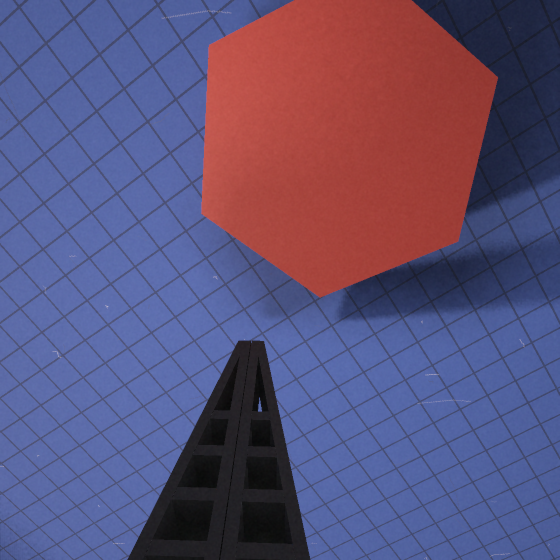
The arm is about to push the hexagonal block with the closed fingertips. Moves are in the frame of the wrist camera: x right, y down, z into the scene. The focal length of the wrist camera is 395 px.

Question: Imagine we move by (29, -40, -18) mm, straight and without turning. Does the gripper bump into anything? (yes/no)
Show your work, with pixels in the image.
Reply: Path of the gripper's tip: (252, 360) to (361, 213)
Height above the table: 25 mm to 29 mm
After 22 mm, a finger hits the hexagonal block at (307, 282).
Answer: yes
